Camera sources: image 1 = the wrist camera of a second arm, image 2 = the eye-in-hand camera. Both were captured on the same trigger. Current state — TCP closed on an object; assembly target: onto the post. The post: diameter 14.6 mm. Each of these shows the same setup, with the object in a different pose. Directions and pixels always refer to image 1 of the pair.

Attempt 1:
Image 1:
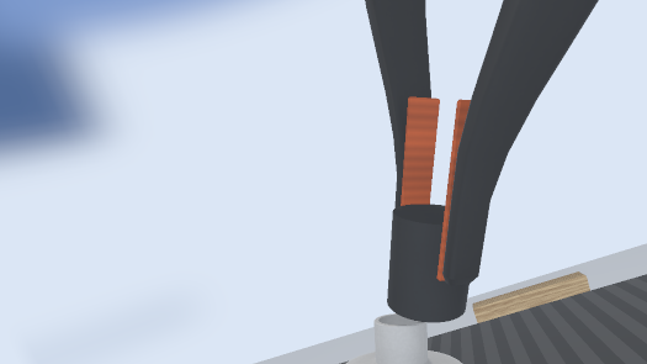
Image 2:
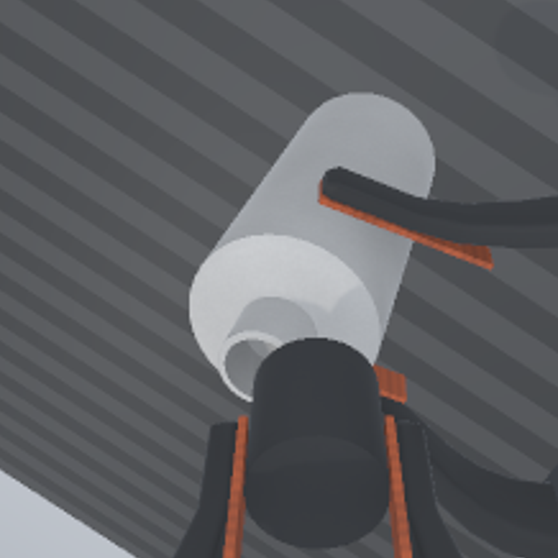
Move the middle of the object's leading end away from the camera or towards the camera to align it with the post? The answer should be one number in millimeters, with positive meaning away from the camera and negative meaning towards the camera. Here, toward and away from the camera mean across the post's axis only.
9

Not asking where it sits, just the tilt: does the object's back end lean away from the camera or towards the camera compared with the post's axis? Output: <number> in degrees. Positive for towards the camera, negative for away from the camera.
12

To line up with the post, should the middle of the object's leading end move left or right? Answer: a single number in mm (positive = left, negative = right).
7
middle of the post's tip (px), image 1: (400, 319)
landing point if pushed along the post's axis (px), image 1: (426, 327)

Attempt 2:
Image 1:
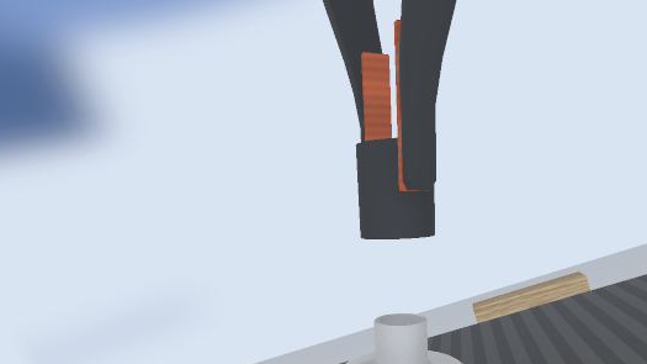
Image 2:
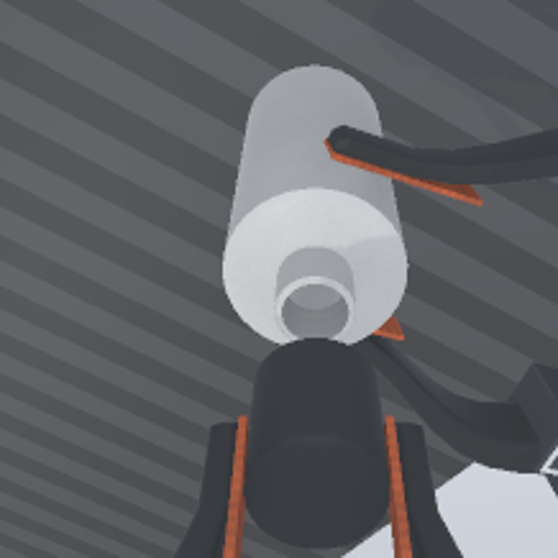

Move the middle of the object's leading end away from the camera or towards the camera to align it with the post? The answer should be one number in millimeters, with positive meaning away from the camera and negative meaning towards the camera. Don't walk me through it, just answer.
0

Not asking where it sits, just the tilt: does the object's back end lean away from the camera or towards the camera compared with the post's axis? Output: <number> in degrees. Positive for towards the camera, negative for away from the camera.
0

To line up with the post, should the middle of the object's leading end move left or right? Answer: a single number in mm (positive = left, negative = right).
0
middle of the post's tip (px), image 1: (400, 319)
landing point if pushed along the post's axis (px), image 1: (400, 319)

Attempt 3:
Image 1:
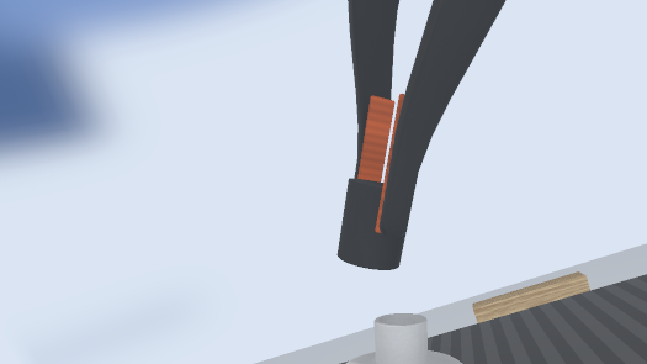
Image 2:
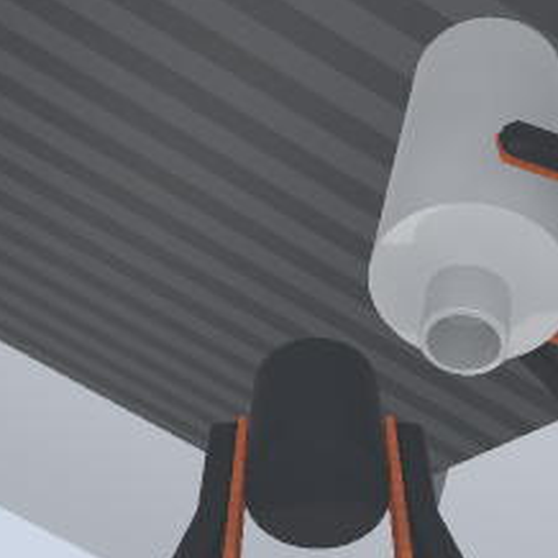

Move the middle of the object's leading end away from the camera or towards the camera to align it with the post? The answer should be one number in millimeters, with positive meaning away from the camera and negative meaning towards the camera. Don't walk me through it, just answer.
-20

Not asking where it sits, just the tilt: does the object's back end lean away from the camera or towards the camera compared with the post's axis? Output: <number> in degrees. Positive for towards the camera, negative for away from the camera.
7

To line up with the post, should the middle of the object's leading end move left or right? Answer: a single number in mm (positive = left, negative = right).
-9
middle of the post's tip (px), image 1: (400, 319)
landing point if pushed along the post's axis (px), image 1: (370, 305)

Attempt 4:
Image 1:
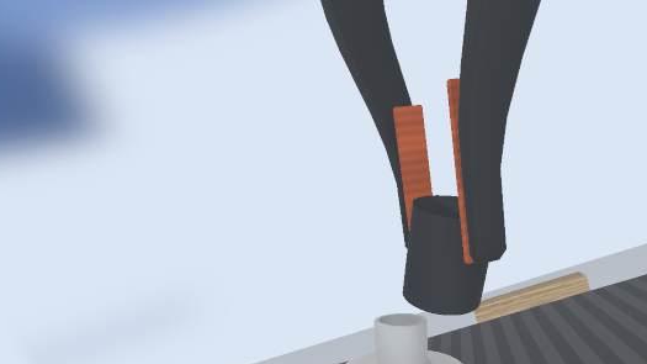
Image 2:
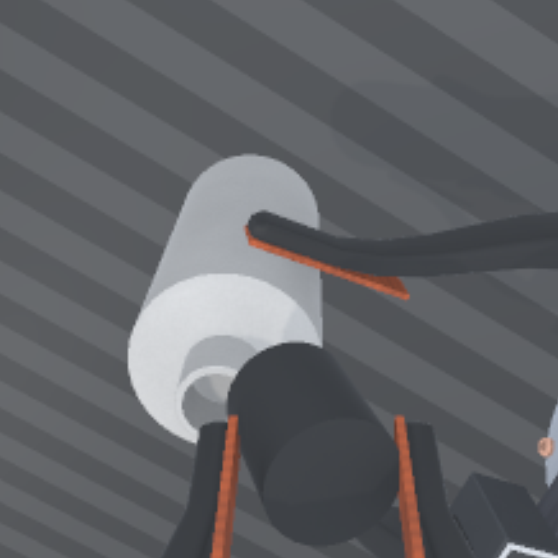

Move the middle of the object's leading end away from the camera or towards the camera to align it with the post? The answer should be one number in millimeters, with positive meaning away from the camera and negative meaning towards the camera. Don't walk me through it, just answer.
8

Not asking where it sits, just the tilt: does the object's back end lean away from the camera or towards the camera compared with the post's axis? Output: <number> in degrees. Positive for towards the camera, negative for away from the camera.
15

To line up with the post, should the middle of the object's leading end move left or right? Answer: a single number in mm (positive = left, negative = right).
11
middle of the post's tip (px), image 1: (400, 319)
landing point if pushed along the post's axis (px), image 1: (441, 325)

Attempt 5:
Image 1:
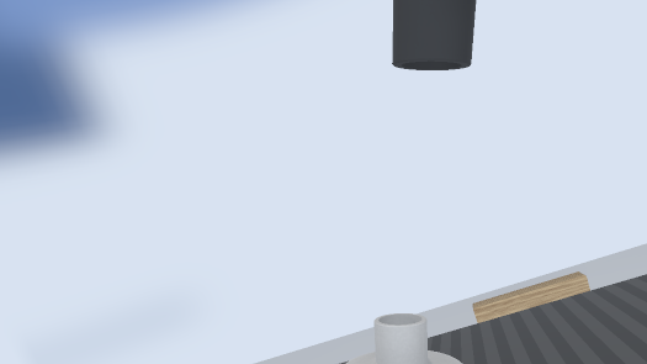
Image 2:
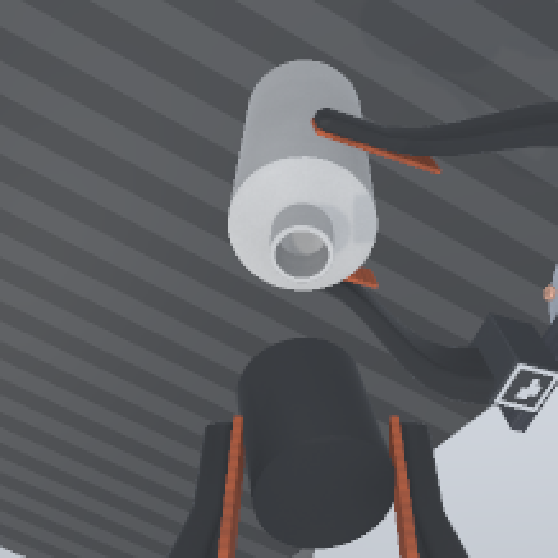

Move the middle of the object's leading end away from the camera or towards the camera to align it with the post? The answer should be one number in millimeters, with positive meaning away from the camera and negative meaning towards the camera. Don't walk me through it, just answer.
-5

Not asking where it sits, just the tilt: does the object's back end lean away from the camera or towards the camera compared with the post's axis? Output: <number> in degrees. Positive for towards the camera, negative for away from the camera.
9

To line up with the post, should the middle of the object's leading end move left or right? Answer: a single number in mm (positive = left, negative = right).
10
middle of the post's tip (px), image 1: (400, 319)
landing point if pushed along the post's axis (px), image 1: (434, 314)

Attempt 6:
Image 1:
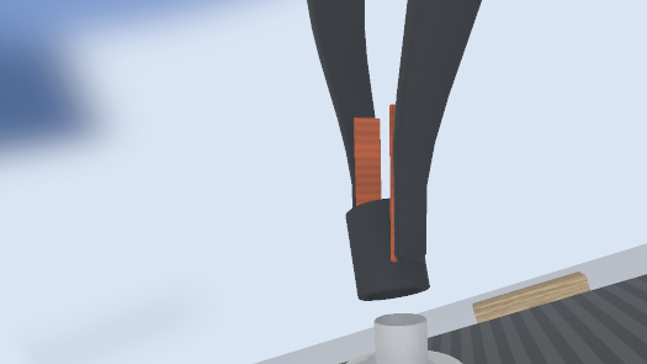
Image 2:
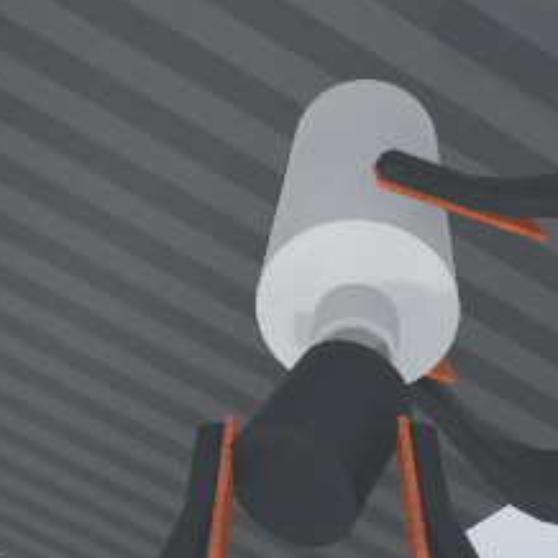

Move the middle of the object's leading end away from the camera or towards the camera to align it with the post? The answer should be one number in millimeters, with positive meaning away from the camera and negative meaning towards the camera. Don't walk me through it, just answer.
1

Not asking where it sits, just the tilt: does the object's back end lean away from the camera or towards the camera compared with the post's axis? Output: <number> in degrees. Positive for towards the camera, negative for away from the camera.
-19

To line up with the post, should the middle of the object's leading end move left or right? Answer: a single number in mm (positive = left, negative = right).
-1
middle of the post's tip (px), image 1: (400, 319)
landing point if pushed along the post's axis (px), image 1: (395, 320)
